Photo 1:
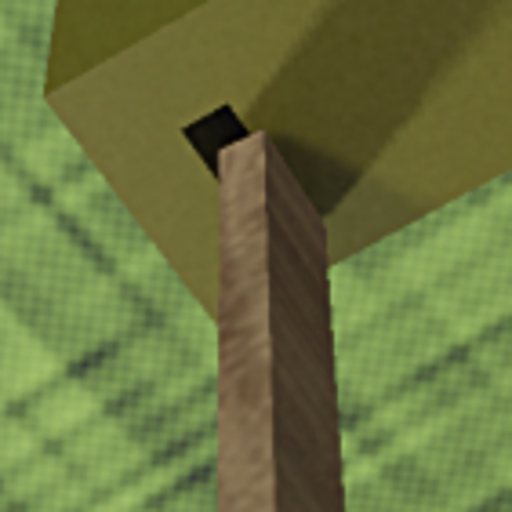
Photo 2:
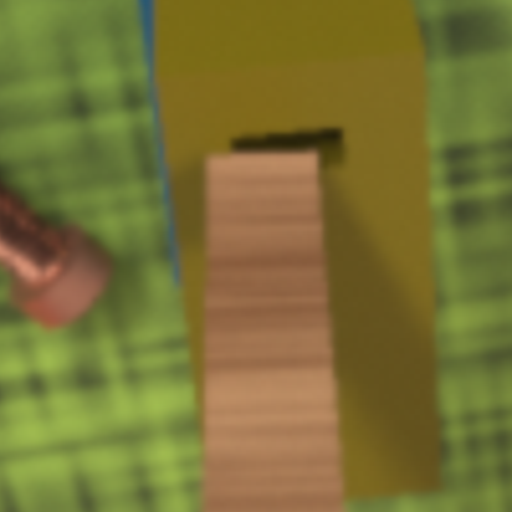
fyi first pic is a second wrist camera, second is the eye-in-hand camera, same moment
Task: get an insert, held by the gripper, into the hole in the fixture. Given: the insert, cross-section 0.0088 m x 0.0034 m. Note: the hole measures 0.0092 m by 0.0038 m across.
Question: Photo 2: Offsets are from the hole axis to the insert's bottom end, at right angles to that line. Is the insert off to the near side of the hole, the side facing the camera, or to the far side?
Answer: far
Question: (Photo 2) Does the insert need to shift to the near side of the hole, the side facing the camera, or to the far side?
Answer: near
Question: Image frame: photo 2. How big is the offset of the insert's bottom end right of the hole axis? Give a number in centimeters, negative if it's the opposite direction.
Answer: -0.2
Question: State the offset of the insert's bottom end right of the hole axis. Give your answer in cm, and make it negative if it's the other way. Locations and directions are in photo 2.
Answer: -0.2
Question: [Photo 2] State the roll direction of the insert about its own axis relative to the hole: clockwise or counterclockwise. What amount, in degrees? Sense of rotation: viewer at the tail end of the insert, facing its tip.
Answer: 3° clockwise
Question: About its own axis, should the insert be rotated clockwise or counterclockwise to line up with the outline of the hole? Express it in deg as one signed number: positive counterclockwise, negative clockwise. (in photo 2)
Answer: +3
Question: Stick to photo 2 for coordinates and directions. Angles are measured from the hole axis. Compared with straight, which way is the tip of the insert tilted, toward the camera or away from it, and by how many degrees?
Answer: Away from the camera, 2°
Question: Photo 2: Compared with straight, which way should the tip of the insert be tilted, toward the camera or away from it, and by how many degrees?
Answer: Toward the camera, 2°
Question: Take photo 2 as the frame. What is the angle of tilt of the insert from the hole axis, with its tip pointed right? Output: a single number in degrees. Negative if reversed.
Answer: +2
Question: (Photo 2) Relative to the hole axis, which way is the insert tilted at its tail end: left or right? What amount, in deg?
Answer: 2° left
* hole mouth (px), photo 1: (240, 167)
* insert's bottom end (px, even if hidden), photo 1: (272, 185)
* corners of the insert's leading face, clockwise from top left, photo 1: (228, 149), (260, 133), (317, 220), (284, 235)
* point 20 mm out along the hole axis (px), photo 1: (244, 328)
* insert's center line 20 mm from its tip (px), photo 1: (279, 361)
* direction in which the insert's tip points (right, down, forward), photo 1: [-0.03, -0.51, 0.86]
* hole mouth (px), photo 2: (288, 152)
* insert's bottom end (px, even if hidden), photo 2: (262, 168)
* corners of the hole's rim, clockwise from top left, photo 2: (230, 137), (343, 127), (345, 166), (234, 176)
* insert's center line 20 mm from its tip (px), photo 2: (267, 314)
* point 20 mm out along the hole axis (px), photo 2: (306, 301)
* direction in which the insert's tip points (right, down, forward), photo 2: [-0.03, -0.51, 0.86]
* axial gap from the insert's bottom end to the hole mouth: 0.0 cm
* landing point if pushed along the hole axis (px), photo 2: (262, 166)
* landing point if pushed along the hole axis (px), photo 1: (272, 183)
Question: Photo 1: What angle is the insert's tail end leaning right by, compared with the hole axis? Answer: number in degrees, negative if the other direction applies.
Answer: 0
